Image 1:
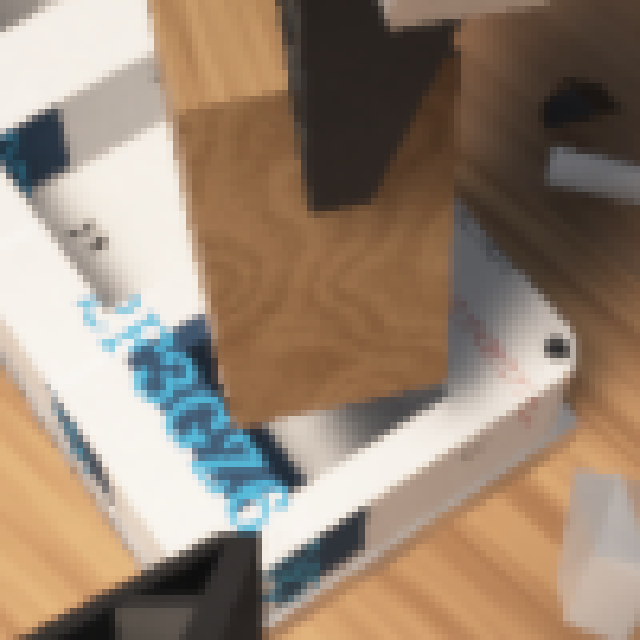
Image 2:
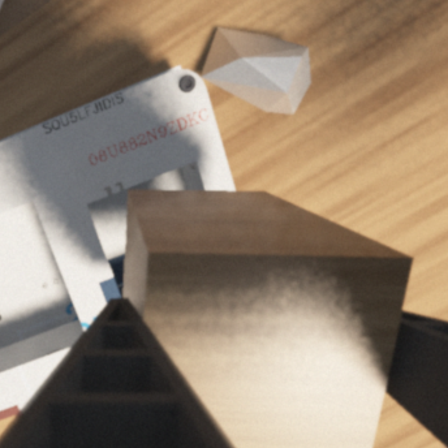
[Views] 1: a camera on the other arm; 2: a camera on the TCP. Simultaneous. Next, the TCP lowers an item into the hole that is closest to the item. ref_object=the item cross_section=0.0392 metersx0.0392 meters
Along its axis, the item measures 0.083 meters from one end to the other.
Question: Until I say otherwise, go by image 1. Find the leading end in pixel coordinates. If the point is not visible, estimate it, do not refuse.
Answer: [315, 319]
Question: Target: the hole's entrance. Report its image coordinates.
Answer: [315, 372]
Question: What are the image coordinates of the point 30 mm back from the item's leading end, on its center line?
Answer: [307, 218]
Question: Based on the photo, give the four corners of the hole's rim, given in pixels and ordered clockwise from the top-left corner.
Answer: [181, 351], [339, 258], [451, 394], [290, 496]
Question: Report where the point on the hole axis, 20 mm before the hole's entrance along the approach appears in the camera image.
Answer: [316, 323]
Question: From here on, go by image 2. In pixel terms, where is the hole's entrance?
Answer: [159, 236]
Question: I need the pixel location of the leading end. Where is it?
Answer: [189, 255]
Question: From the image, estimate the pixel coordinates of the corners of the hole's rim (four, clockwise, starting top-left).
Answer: [86, 204], [196, 160], [228, 267], [124, 306]
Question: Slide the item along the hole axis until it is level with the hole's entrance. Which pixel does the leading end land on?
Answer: [170, 239]
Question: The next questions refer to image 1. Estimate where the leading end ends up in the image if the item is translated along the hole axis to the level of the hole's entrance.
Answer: [315, 390]
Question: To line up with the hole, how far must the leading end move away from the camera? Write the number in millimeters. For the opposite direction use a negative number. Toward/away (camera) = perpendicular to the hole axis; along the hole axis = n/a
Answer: +4.2
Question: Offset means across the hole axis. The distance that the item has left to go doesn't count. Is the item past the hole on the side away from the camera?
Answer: No
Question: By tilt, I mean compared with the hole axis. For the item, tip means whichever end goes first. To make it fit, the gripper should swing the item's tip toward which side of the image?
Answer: Left
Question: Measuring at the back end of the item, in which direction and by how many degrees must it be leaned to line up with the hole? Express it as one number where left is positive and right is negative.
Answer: -2.9°
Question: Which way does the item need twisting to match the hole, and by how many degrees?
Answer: Counterclockwise, 21.5°
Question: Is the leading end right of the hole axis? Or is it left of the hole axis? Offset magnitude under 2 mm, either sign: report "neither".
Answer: neither
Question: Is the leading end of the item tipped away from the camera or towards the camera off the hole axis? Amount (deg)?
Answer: towards, 5.0°
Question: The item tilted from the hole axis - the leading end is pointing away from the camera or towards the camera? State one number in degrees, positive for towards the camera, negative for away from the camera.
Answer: +5.0
